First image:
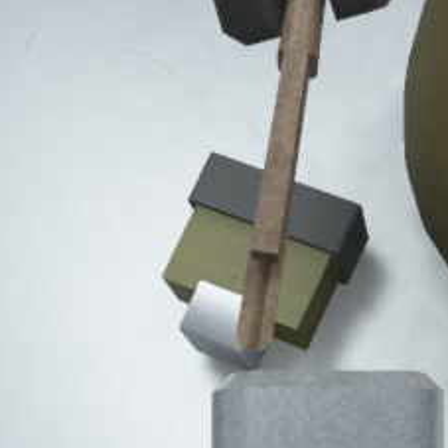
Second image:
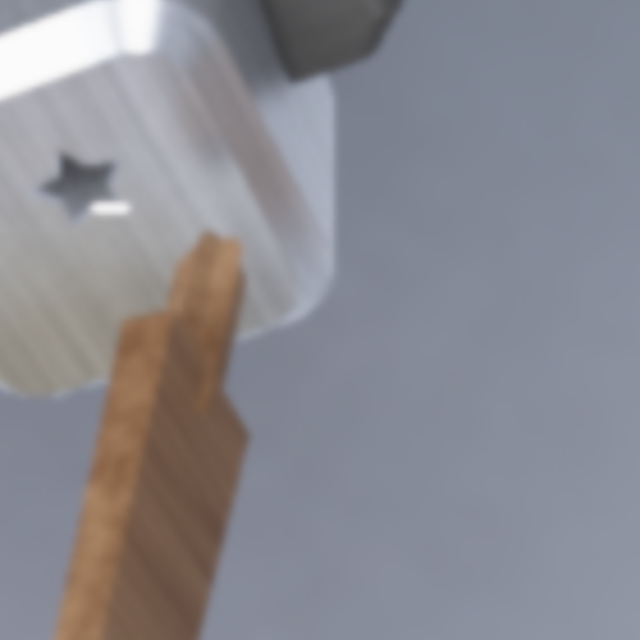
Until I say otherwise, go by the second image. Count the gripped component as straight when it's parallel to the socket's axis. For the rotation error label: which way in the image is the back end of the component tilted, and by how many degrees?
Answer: Left, 7.8°
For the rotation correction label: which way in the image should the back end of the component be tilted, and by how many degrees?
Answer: Right, 7.8°
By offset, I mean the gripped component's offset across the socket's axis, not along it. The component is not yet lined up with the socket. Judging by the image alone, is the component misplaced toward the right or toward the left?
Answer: Toward the right
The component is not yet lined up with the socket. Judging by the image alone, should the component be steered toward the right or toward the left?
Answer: Toward the left
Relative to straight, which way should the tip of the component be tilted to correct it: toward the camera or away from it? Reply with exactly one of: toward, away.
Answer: away
